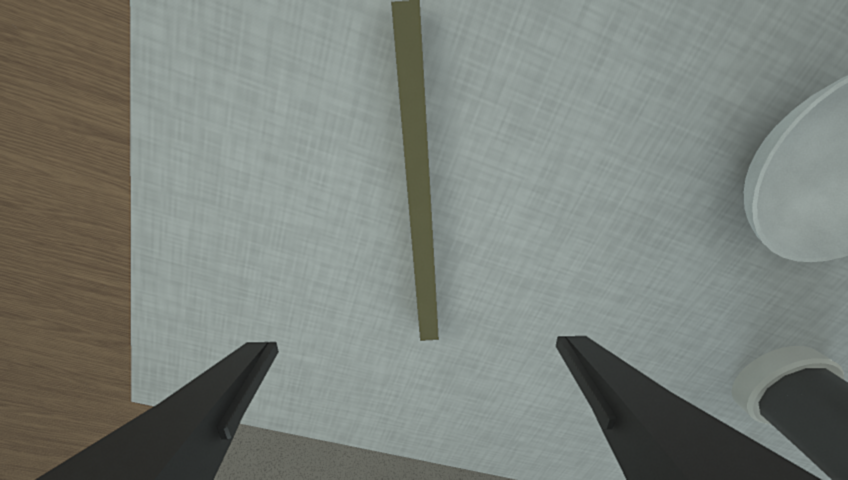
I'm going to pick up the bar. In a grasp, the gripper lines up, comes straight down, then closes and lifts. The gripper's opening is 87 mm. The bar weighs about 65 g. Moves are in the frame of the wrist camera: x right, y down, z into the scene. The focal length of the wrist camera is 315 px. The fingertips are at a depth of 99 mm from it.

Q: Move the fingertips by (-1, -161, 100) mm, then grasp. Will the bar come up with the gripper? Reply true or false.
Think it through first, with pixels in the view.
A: Open fingertips: (350, 35) and (488, 35)
Their height above the table: 4 mm
Way in: clear.
The fingers overlap it by 14 mm from their tips.
Width at the pads: 16 mm
Once gripped, the pads press on it head-on.
Weight: about 65 g
Center of mass: (419, 202), 108 mm horizontally from the middle of where it's gripped
The pads can hold that.
Answer: true
